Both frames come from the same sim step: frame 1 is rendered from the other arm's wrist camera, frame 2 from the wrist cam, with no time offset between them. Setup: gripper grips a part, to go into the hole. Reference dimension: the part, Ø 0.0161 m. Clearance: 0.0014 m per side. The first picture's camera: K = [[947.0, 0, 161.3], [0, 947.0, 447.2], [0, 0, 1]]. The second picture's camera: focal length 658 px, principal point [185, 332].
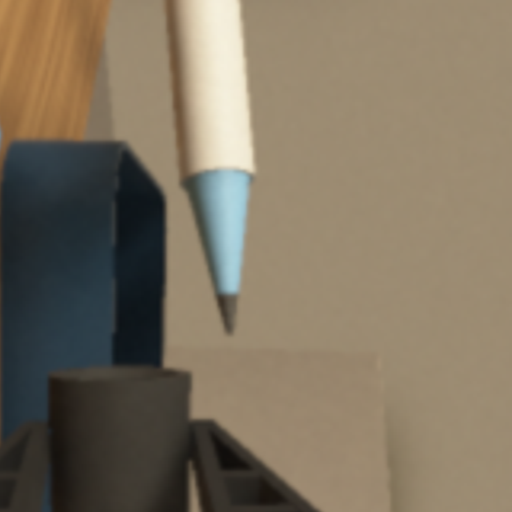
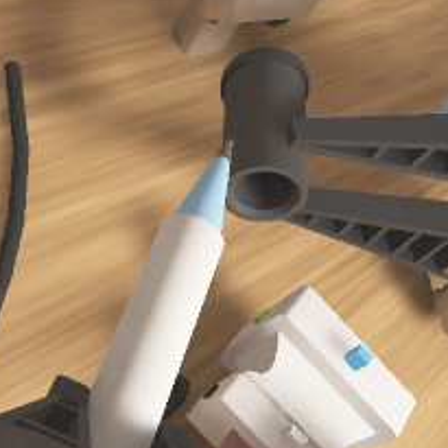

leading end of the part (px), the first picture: [230, 333]
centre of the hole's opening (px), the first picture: [119, 373]
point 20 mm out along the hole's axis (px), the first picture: [118, 265]
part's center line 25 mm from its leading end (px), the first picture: [220, 218]
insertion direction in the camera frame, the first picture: [0.00, 0.98, 0.18]
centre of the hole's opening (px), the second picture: [263, 195]
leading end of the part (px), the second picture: [229, 140]
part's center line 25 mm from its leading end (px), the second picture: [201, 211]
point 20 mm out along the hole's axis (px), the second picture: [263, 249]
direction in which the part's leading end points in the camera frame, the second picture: [0.31, -0.84, 0.45]
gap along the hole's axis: 6.1 mm
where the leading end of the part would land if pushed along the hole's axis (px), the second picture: [230, 123]
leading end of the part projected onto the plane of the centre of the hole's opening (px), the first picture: [229, 362]
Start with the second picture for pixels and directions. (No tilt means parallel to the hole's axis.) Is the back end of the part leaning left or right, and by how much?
Left, 15°
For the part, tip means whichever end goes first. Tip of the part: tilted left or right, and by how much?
Right by 15°
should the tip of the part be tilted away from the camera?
no
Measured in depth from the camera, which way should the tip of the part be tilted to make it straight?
Toward the camera
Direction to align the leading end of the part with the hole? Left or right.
right
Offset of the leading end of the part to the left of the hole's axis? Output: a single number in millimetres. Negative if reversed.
10.0
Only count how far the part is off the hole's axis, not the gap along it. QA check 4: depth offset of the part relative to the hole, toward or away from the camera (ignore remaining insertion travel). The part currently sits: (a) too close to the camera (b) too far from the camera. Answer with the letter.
a
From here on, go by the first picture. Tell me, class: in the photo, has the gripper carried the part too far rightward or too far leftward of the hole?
It has carried it too far rightward.
